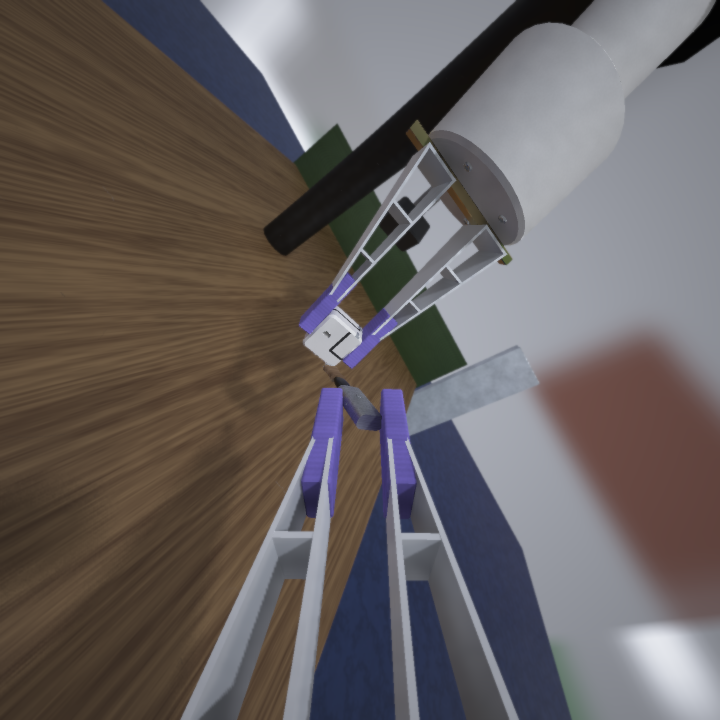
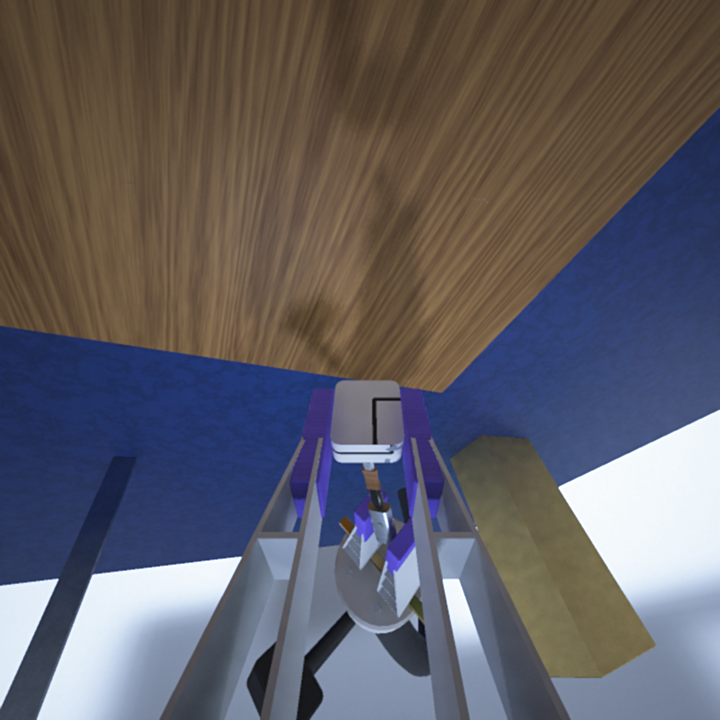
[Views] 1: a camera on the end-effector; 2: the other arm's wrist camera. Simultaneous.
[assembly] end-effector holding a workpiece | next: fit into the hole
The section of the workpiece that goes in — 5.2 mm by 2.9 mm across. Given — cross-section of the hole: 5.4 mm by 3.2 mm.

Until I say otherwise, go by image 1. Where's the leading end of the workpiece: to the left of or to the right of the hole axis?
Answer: Right
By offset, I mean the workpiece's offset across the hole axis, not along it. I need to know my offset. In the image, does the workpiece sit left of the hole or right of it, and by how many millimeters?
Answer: Right of it, 5 mm
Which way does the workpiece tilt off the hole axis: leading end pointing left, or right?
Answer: Left
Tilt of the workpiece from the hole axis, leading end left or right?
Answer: Left
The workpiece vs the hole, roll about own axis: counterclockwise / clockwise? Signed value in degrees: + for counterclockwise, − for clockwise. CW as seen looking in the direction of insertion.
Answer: 19
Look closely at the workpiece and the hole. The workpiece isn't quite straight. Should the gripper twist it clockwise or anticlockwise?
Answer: clockwise
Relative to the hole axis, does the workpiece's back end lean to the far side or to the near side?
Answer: Near side
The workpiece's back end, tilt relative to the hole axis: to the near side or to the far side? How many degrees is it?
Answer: Near side, 15°
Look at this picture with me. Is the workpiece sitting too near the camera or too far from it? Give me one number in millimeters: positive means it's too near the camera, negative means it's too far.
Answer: -4 mm
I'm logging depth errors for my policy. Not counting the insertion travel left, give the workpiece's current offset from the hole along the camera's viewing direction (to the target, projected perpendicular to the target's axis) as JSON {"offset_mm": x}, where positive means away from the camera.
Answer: {"offset_mm": 4}
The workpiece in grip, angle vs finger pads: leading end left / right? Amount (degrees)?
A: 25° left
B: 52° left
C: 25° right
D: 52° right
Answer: A
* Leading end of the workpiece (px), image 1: (327, 365)
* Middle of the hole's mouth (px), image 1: (326, 334)
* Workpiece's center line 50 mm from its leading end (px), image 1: (363, 413)
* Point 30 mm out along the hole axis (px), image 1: (320, 360)
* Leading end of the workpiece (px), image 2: (367, 461)
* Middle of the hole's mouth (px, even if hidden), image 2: (352, 434)
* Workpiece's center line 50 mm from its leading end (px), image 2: (384, 529)
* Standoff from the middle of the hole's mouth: 28 mm
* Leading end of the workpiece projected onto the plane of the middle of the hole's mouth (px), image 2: (366, 432)
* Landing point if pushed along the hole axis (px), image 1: (333, 341)
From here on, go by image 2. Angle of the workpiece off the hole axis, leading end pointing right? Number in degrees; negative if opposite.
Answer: -10
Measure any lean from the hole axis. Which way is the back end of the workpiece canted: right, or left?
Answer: It's canted right.
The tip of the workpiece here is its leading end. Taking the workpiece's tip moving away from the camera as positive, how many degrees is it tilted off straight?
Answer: 24°
